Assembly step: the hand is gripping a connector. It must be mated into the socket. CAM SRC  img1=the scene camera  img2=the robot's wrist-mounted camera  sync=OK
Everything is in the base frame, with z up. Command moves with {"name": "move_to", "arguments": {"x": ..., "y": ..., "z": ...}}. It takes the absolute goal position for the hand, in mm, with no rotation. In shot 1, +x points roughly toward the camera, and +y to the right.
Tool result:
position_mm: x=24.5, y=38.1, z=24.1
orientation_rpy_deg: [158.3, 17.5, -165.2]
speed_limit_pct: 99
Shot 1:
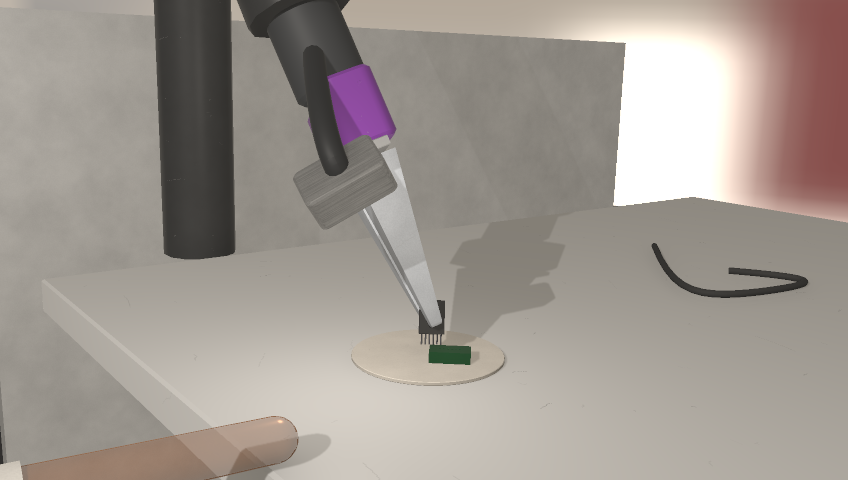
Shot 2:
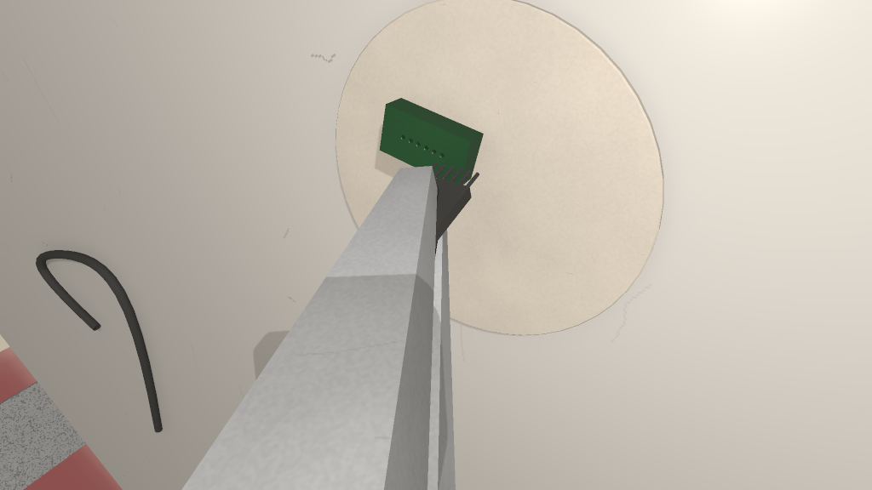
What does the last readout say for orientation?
[158.3, 17.5, -165.2]
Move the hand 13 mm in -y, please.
{"name": "move_to", "arguments": {"x": 24.5, "y": 25.1, "z": 24.1}}
